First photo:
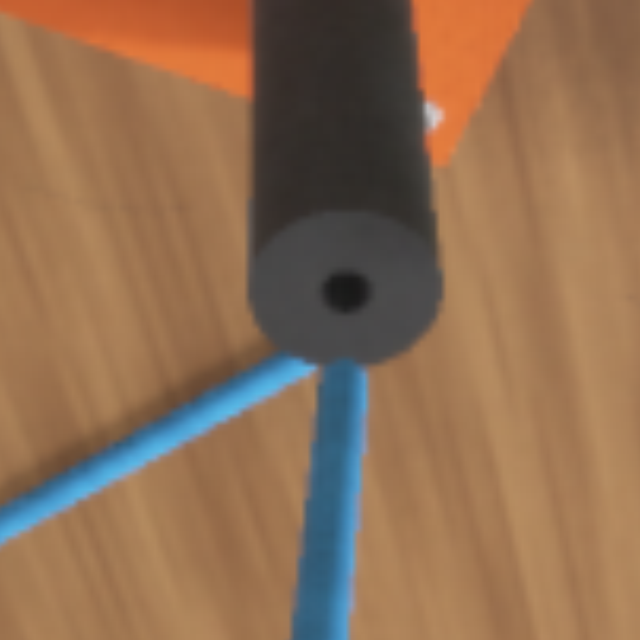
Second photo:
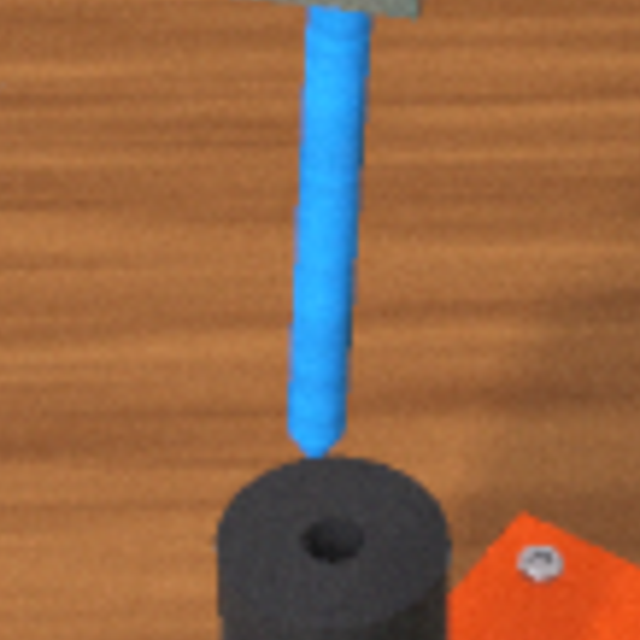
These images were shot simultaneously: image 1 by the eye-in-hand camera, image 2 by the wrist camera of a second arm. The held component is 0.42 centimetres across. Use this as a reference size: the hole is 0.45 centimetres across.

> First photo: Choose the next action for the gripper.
Tilt the held component's back end 5° right and 2° away from the camera, pivoting on its leading end. Move the held component 1.3 mm towards the camera. Then guide it straight in.
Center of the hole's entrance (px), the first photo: x=345, y=292
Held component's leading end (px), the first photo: x=345, y=364
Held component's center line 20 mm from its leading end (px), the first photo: x=330, y=516
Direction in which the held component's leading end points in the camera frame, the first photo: [0.00, -0.56, 0.83]
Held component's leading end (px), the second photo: x=314, y=453
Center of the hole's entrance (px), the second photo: x=333, y=539
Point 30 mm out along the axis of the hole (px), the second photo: x=329, y=231
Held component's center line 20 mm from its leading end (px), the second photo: x=327, y=229
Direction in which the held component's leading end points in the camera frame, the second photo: [-0.06, 0.78, 0.63]
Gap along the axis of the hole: 8.5 mm
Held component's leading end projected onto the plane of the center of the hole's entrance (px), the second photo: x=316, y=534
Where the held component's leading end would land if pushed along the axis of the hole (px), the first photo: x=342, y=304
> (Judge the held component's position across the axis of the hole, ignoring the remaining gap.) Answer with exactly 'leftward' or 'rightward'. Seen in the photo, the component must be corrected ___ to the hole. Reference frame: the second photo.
rightward
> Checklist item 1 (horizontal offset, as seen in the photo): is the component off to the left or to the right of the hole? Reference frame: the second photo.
Left
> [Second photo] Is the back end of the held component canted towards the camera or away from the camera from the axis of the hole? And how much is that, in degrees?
4° away
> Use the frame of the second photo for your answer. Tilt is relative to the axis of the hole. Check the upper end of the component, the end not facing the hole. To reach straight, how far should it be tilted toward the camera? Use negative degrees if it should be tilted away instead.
4°
